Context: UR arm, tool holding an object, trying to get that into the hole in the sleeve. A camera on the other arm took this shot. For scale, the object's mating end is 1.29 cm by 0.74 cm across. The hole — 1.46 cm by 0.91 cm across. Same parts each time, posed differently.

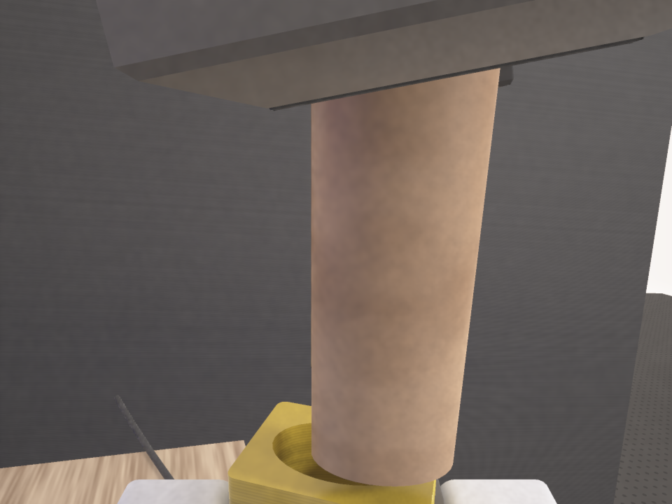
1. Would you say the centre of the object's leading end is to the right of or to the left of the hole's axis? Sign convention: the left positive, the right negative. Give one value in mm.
-3.9
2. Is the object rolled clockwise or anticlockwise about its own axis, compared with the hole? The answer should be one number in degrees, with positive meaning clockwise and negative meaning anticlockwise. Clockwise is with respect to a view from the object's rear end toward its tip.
-12
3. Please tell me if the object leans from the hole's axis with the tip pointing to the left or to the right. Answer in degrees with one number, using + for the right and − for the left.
0
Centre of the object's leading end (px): (381, 459)
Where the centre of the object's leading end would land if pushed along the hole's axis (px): (379, 482)
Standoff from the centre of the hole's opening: 2.5 mm

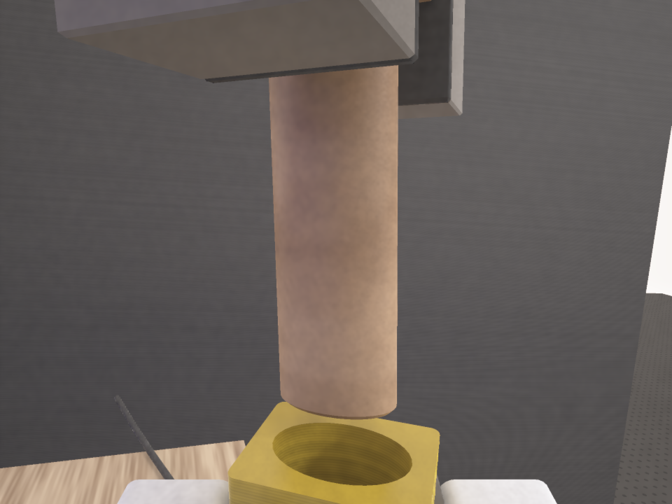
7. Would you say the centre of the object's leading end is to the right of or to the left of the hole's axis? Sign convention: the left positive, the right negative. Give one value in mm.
0.5
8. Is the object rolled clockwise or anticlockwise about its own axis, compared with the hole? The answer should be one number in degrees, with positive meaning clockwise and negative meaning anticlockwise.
4
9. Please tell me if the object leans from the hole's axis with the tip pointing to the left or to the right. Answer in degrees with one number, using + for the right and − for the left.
2
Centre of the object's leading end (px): (337, 403)
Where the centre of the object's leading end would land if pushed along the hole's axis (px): (336, 431)
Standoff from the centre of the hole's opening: 3.4 mm
